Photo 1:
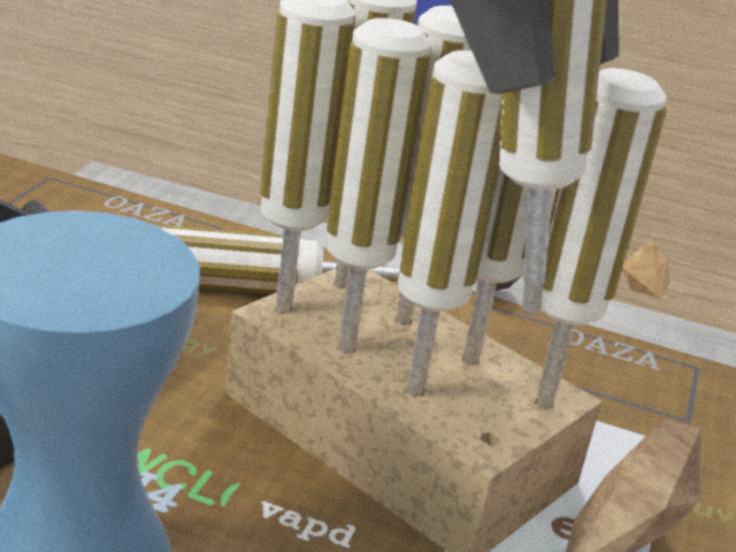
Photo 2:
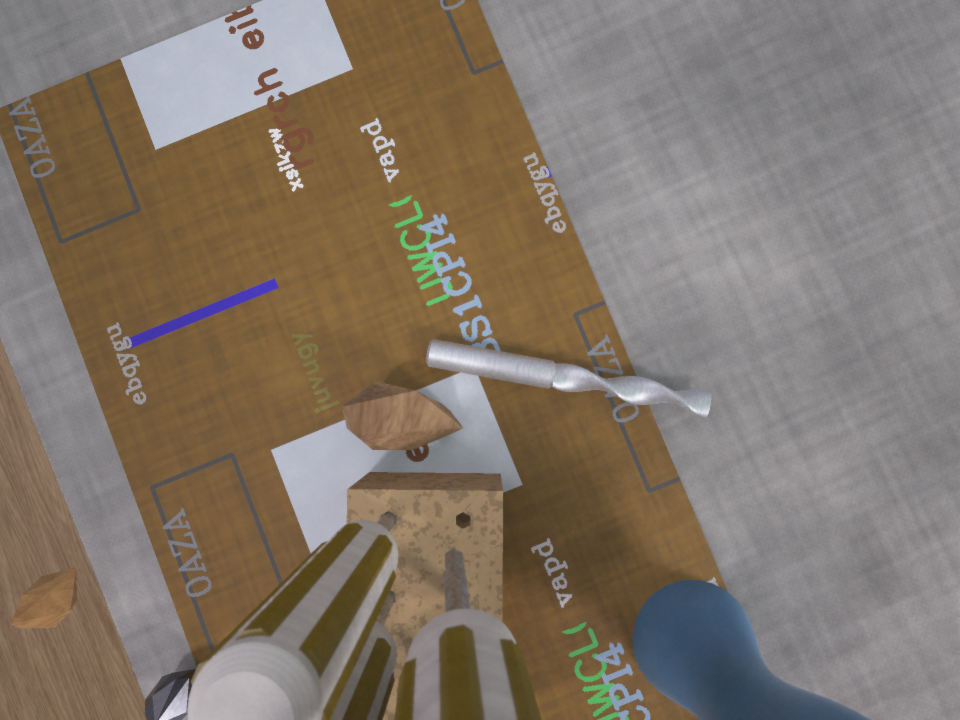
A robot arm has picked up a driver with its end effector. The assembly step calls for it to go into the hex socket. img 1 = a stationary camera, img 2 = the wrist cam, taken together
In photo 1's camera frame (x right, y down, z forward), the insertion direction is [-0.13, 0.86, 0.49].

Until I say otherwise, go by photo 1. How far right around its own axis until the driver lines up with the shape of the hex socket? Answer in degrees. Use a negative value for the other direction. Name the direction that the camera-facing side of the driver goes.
-2
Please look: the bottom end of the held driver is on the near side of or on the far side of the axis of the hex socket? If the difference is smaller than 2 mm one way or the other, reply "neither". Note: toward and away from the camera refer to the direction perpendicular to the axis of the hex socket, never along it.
neither
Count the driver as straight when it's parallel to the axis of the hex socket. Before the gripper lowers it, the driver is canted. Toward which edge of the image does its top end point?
Left
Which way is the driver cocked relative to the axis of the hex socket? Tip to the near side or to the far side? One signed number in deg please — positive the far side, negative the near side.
+3
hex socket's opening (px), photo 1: [490, 438]
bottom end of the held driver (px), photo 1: [531, 310]
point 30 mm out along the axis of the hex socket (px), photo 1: [509, 356]
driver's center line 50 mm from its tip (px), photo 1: [544, 148]
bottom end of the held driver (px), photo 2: [453, 557]
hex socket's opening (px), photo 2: [462, 520]
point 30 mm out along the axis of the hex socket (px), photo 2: [458, 547]
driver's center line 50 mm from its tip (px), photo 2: [464, 681]
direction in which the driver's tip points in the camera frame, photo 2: [-0.10, -0.05, 0.99]
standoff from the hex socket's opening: 47.6 mm
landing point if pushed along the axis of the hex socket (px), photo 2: [462, 511]
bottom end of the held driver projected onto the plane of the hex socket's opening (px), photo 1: [499, 443]
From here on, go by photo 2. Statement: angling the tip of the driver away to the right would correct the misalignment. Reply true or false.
true
